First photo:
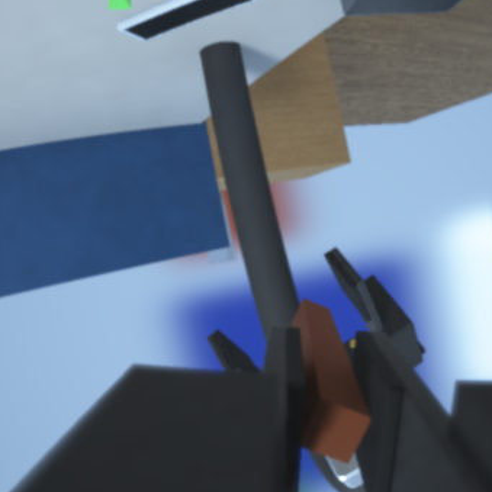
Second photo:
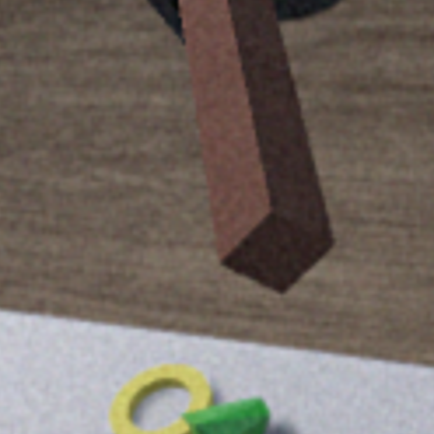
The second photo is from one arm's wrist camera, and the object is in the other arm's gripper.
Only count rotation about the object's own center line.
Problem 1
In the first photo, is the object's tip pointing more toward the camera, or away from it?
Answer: Away
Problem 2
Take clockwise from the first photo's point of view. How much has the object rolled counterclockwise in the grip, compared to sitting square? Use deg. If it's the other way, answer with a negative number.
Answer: -20
